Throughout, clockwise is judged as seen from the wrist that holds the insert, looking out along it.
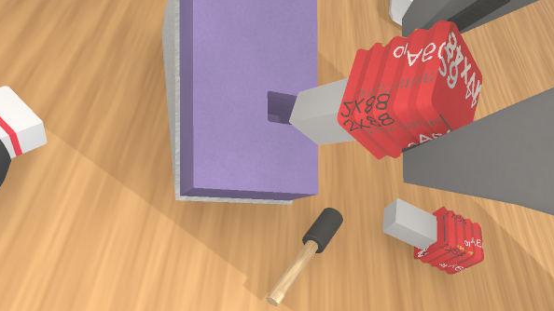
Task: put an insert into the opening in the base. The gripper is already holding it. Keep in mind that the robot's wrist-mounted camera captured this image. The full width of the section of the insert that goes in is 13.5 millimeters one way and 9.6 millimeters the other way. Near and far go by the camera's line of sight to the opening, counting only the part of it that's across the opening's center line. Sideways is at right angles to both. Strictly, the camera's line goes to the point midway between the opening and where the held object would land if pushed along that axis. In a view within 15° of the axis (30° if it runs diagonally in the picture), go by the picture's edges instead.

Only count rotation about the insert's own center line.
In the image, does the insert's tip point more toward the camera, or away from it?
away
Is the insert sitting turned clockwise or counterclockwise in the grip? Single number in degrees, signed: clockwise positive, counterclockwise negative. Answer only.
19
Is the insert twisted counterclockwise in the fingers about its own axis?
no
